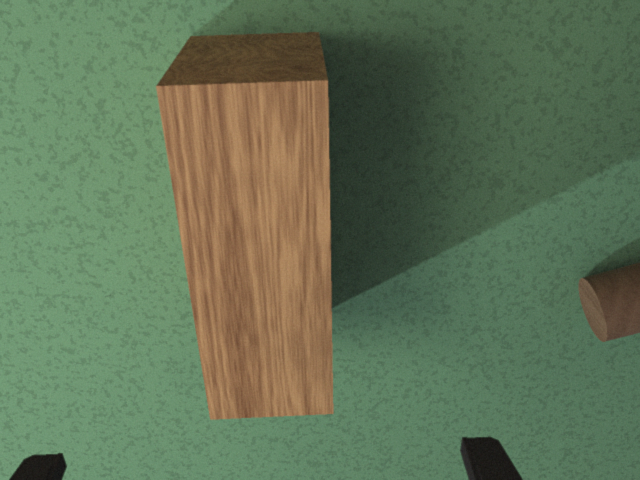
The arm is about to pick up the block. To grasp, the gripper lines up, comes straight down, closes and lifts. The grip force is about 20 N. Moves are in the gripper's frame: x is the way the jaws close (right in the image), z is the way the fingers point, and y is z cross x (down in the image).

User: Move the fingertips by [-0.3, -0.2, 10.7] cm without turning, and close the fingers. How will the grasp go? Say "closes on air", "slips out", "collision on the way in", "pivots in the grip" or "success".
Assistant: success

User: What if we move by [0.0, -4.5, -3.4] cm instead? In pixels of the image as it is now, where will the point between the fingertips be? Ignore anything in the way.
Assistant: [237, 427]

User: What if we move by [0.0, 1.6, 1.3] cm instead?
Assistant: [270, 454]

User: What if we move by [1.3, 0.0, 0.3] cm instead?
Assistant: [323, 438]

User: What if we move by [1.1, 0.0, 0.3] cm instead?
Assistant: [313, 438]
